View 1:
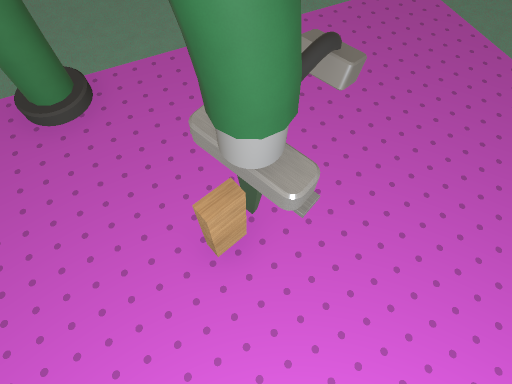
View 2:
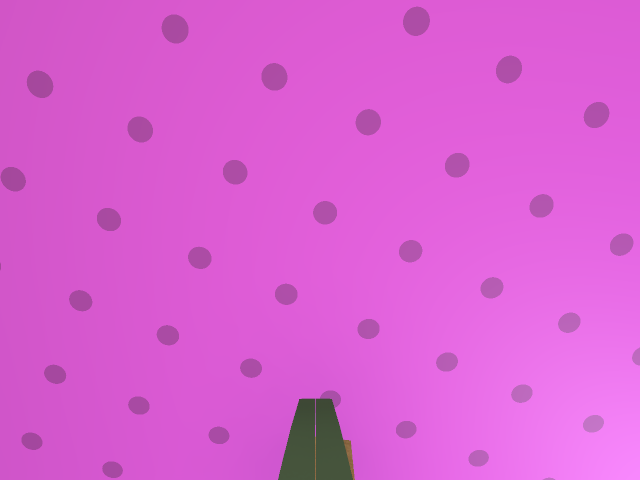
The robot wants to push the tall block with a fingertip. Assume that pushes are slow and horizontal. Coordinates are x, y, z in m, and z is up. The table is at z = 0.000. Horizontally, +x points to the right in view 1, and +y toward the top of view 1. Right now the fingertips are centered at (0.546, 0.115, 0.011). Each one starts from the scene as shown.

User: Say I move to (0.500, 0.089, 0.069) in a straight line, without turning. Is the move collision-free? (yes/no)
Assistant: no

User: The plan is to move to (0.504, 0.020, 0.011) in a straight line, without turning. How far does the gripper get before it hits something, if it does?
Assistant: About 0.012 m

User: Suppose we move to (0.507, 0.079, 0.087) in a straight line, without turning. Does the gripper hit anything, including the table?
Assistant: Yes.
